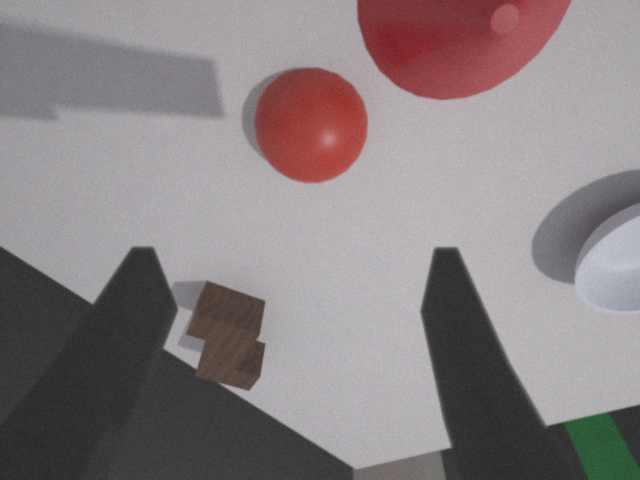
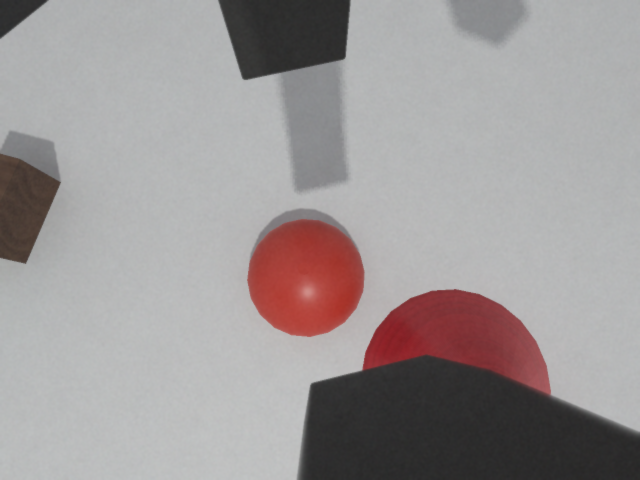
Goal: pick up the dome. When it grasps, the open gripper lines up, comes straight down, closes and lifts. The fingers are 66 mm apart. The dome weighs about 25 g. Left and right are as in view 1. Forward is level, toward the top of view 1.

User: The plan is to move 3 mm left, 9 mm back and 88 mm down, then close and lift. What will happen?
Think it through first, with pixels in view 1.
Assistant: Open fingertips: (230, 149) and (379, 148)
Their height above the table: 23 mm
Way in: clear.
The fingers overlap it by 5 mm from their tips.
They meet a corner or a slope.
That's too steep for friction to hold.
Answer: It slips out of the fingers as they lift.

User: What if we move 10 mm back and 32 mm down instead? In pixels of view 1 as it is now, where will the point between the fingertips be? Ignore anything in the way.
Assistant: (304, 232)

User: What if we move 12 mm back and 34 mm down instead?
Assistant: (304, 233)

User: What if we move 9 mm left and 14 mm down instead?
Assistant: (268, 245)

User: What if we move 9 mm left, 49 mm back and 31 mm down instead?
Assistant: (284, 310)

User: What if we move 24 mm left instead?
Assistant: (200, 279)

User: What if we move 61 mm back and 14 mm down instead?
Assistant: (304, 365)

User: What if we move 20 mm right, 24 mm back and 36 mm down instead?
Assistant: (362, 256)
